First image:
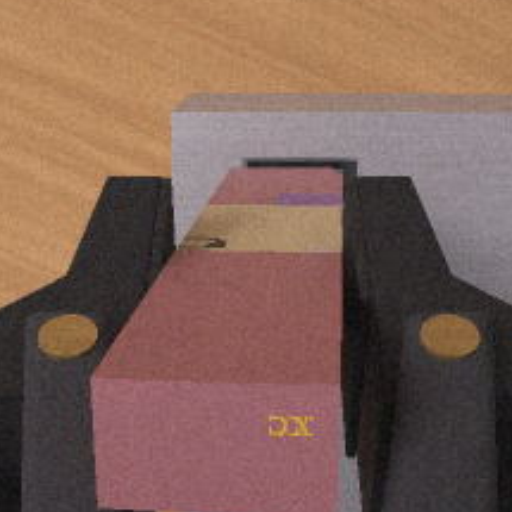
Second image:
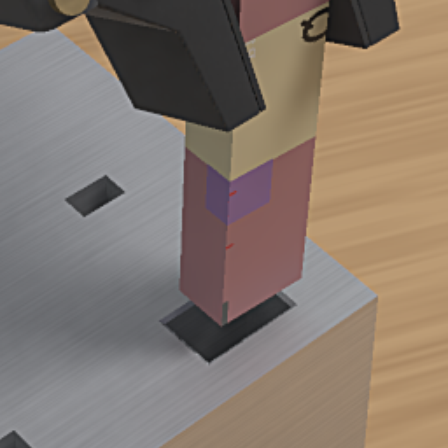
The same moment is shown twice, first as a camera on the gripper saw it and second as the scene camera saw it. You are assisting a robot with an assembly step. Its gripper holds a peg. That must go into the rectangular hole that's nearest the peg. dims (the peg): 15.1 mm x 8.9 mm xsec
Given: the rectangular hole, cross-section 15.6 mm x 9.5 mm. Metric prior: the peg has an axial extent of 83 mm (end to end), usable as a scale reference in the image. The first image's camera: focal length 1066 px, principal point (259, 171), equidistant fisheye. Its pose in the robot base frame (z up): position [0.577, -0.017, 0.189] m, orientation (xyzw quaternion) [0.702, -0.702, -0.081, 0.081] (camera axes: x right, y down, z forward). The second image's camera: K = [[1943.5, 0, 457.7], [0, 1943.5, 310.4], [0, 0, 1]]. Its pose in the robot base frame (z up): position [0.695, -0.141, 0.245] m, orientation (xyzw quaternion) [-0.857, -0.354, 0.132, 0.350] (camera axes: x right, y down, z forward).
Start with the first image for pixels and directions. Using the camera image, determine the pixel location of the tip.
(286, 200)
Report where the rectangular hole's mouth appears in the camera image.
(302, 195)
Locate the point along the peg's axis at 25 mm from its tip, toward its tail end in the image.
(275, 240)
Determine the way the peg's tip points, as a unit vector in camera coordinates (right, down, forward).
[0.08, -0.16, 0.98]
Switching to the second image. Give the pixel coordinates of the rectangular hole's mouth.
(228, 312)
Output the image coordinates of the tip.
(240, 284)
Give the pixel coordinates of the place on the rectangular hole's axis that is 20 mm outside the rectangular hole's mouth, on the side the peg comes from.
(228, 217)
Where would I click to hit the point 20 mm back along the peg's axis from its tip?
(248, 179)
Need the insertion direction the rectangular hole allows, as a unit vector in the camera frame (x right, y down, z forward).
[-0.09, 0.64, 0.76]
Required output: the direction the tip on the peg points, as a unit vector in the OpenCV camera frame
[-0.13, 0.69, 0.71]
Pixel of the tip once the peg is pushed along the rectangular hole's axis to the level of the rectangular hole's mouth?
(240, 304)
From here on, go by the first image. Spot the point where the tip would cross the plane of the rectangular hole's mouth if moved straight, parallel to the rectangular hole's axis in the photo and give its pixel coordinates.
(285, 195)
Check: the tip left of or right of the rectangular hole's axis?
Left
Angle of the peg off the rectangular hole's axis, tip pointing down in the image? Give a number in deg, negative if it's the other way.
-1.3
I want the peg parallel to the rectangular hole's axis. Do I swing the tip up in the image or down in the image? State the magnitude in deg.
1.3° down
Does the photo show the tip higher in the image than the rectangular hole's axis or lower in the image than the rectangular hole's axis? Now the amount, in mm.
0 mm
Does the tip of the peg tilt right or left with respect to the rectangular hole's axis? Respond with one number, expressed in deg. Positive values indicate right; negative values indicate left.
4.5
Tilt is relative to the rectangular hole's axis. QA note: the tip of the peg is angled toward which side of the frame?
Right
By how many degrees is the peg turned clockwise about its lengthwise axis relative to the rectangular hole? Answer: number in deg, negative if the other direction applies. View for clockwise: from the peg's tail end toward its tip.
0.0
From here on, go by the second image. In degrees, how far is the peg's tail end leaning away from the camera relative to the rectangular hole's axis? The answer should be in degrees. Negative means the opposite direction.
3.9
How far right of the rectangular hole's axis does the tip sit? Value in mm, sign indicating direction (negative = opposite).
2
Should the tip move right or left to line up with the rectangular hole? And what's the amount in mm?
2 mm left
